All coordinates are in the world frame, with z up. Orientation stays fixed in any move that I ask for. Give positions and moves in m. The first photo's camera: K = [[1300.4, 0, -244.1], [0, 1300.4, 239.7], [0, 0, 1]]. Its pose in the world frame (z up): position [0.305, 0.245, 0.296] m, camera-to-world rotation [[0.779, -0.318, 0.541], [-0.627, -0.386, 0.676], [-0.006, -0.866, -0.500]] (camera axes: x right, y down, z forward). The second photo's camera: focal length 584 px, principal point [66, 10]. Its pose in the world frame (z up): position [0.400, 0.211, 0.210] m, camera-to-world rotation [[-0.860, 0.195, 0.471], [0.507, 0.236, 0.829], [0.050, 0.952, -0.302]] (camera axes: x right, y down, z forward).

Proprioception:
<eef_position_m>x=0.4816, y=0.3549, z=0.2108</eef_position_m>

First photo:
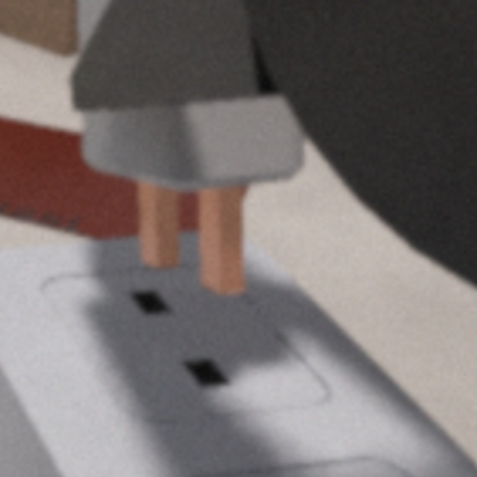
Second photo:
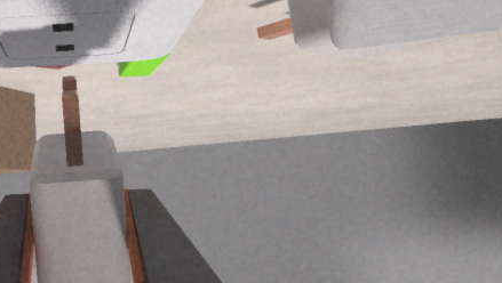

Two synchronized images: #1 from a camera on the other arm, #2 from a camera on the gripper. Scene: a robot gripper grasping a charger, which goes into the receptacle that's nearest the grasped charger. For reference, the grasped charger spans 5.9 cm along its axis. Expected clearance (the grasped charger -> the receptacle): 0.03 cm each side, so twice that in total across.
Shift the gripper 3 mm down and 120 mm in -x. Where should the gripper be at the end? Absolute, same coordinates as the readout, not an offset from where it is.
x=0.3616, y=0.3549, z=0.2078
